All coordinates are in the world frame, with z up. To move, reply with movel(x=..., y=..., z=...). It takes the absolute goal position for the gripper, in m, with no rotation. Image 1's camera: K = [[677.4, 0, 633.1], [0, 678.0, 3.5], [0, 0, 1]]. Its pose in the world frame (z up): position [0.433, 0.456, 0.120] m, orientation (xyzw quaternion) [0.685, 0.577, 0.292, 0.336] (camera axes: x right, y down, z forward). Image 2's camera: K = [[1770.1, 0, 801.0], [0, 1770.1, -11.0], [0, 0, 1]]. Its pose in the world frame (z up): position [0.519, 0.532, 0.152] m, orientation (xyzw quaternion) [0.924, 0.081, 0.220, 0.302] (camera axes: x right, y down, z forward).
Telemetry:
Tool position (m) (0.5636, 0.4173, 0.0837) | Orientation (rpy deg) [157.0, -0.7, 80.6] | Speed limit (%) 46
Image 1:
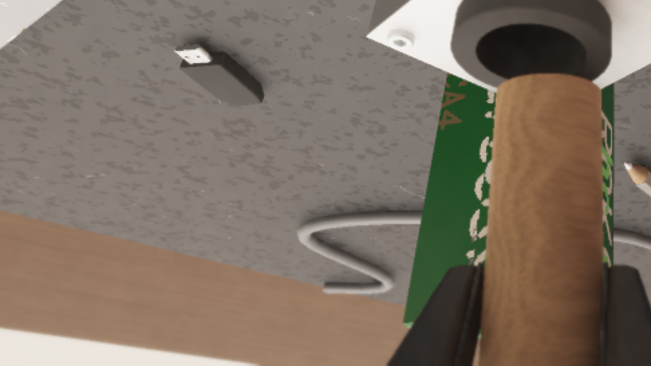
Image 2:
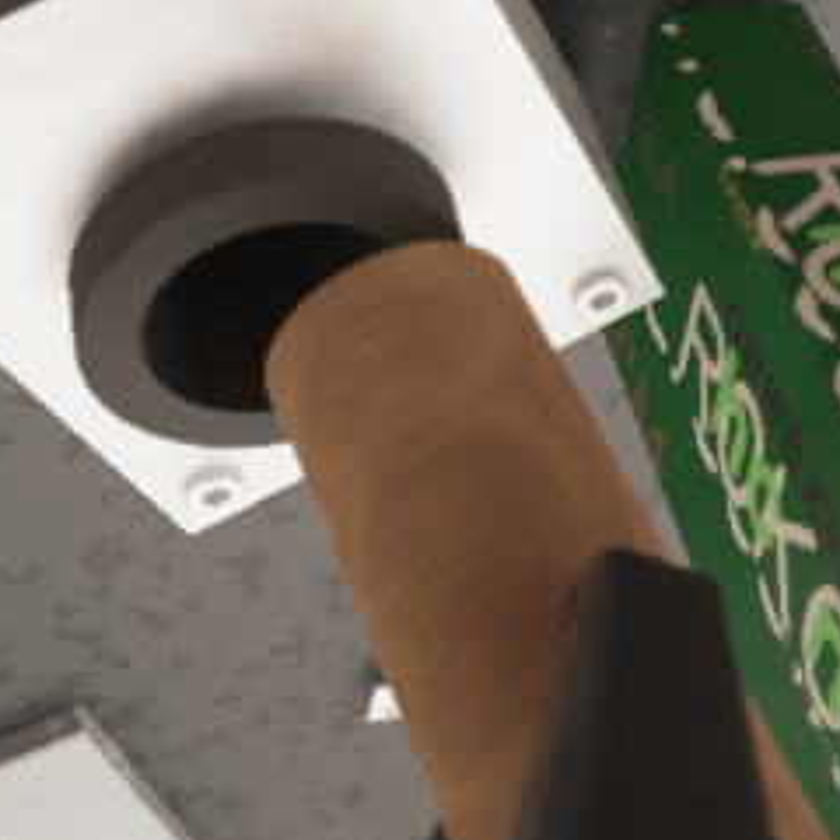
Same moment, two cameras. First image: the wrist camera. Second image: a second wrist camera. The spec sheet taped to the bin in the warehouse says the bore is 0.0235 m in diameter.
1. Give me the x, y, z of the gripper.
(0.5636, 0.4173, 0.0837)
